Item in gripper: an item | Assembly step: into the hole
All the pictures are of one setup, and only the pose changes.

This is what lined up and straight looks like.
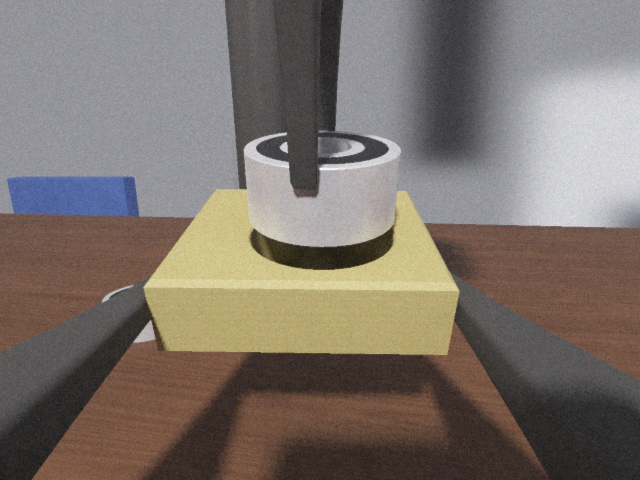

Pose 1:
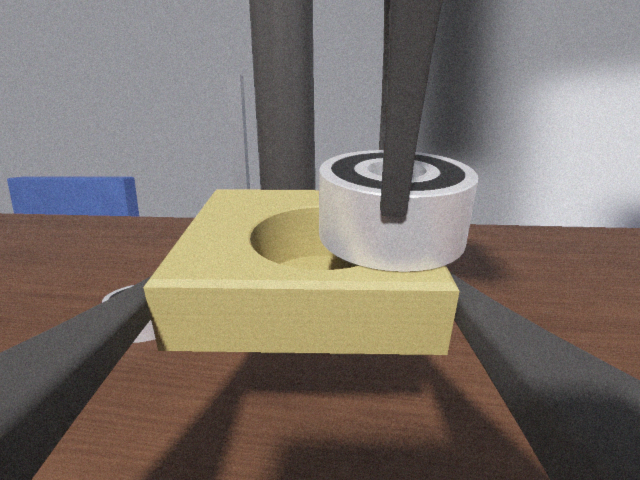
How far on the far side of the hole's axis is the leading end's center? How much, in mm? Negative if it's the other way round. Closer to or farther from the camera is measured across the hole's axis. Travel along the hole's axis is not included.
0
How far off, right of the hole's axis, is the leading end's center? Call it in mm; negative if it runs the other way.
19
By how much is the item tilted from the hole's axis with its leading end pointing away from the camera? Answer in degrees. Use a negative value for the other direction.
0.0
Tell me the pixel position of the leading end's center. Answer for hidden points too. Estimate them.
(390, 234)
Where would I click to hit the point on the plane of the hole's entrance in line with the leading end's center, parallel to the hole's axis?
(390, 236)
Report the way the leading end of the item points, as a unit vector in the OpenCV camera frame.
[0.00, 0.89, 0.45]

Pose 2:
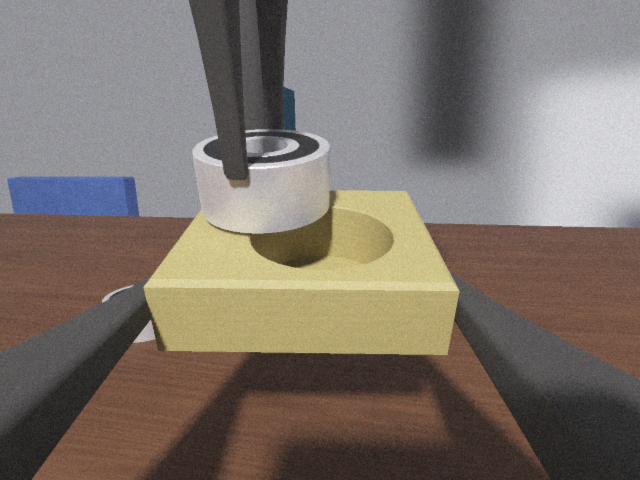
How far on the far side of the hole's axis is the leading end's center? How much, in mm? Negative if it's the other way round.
16
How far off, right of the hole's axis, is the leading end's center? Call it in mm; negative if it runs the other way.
-16
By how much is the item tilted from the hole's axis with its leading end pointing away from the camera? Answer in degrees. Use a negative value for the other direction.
2.4
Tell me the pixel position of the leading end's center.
(266, 203)
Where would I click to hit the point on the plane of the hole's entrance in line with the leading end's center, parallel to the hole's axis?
(267, 210)
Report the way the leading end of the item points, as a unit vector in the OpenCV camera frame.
[0.00, 0.87, 0.49]

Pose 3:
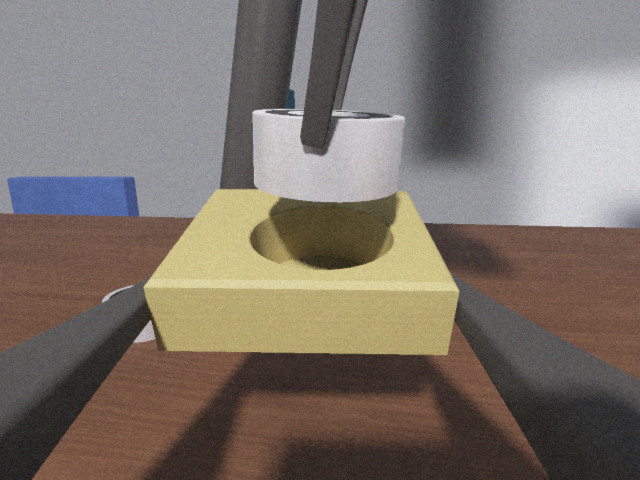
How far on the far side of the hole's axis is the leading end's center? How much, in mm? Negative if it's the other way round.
5
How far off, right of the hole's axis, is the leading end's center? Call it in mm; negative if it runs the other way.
1
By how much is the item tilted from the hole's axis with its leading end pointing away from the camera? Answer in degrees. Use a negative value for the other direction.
-5.8
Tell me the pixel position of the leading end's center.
(325, 183)
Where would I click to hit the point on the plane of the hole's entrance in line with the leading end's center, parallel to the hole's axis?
(325, 224)
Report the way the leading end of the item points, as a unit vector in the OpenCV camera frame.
[-0.04, 0.93, 0.36]

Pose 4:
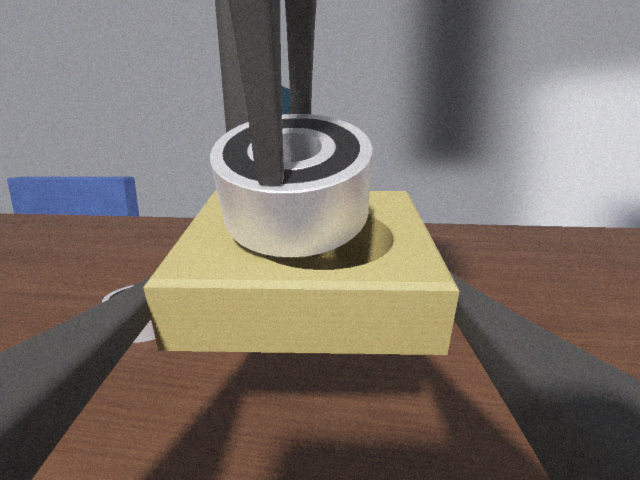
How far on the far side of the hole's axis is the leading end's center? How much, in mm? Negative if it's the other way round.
1
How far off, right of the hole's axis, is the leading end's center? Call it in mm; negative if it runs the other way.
-7
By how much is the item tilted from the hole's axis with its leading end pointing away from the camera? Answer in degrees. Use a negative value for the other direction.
14.0
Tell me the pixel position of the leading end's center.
(296, 208)
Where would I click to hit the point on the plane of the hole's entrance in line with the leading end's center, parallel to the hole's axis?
(296, 231)
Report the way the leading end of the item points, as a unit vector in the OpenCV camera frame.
[0.02, 0.76, 0.65]

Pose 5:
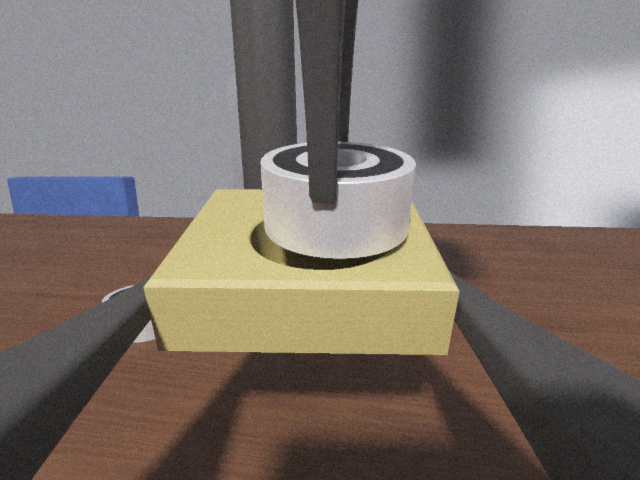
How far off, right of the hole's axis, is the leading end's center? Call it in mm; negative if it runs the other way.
4
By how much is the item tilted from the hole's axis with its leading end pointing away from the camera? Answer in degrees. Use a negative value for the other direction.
-0.3
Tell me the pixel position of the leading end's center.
(336, 224)
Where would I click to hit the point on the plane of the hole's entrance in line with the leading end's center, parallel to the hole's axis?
(335, 232)
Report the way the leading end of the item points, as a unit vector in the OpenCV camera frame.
[-0.01, 0.90, 0.44]

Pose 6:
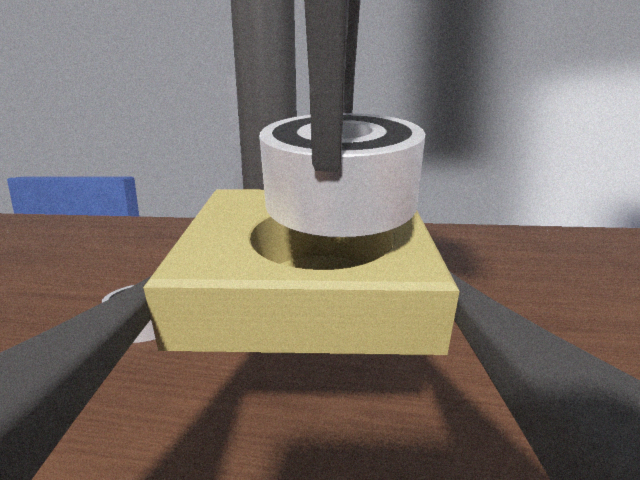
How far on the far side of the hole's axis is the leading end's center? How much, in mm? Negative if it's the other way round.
-2
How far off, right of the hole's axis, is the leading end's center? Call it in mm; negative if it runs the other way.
5
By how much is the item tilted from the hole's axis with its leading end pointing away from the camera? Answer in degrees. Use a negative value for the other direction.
2.7
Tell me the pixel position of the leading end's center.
(340, 200)
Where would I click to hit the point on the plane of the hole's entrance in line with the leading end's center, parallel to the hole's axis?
(339, 236)
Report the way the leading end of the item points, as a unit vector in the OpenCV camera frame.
[0.02, 0.87, 0.49]
